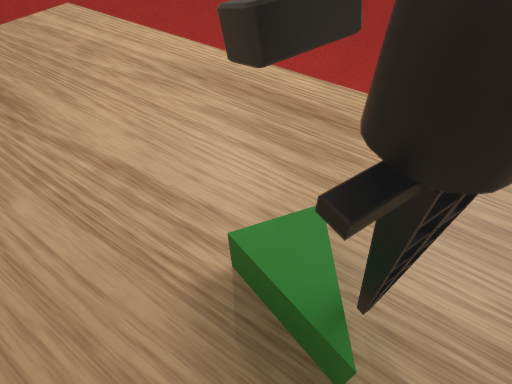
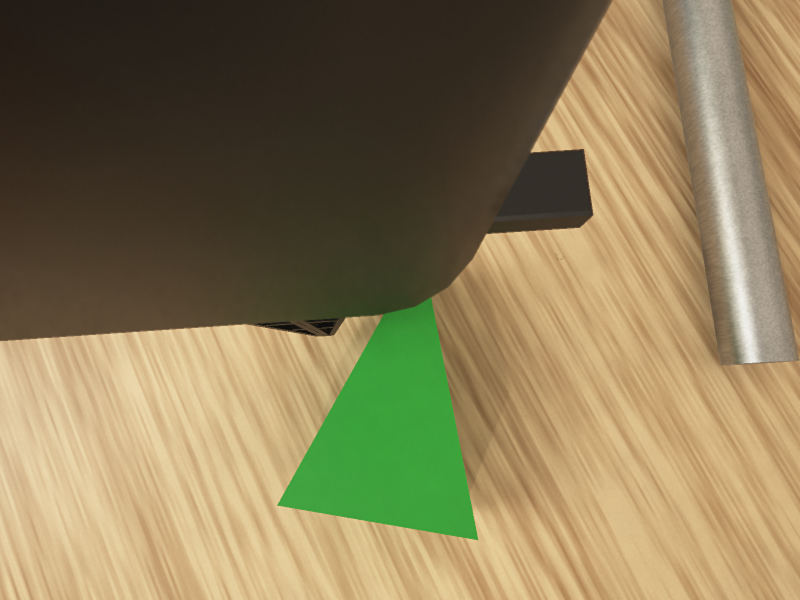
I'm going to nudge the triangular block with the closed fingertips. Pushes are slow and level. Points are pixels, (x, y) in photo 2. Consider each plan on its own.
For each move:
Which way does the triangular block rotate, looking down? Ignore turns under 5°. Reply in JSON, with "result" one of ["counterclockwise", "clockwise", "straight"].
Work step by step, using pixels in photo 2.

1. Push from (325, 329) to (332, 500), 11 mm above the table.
Center of mass: (393, 421)
Looking along the push, its line passes 23 mm right of the center of mass.
Pushing on the right turns it counterclockwise.
Answer: {"result": "counterclockwise"}

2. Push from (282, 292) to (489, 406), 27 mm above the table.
Center of mass: (393, 421)
Looking along the push, its line passes 19 mm left of the center of mass.
Pushing on the left turns it clockwise.
Answer: {"result": "clockwise"}

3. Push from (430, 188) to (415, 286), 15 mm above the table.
Center of mass: (393, 421)
The line of the push goes through the center of mass.
That leaves almost no lever to turn it.
Answer: {"result": "straight"}
